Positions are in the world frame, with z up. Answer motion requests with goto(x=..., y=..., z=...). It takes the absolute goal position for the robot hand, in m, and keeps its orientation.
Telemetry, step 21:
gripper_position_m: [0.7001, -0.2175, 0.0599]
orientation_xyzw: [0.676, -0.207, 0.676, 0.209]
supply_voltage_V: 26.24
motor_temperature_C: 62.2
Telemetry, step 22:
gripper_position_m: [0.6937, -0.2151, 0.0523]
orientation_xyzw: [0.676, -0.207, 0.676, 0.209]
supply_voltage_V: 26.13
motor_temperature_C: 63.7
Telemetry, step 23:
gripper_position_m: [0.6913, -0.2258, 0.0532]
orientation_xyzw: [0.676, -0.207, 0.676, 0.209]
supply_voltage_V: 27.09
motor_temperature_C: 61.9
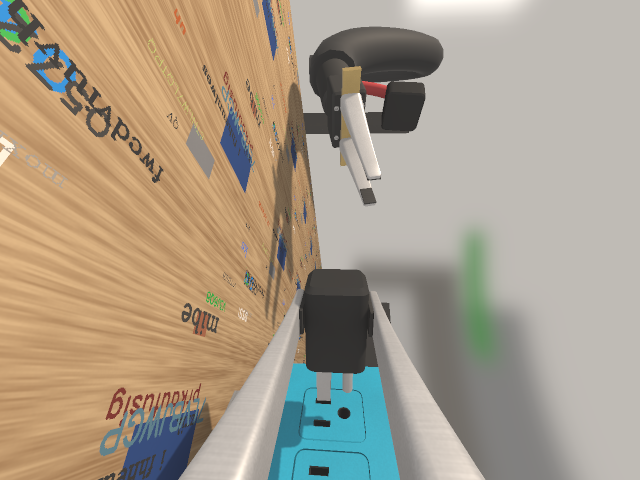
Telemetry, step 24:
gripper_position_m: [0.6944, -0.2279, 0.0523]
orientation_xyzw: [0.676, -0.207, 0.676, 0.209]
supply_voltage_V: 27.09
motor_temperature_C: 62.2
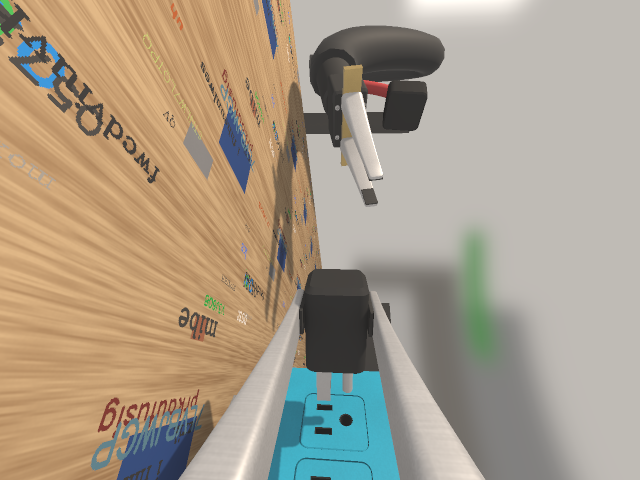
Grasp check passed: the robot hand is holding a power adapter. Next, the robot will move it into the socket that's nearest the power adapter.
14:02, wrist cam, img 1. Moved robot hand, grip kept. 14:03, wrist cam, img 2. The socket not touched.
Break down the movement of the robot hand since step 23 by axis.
[0.0031, -0.0021, -0.0009]
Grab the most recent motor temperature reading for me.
62.2 C
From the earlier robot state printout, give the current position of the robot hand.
[0.6944, -0.2279, 0.0523]
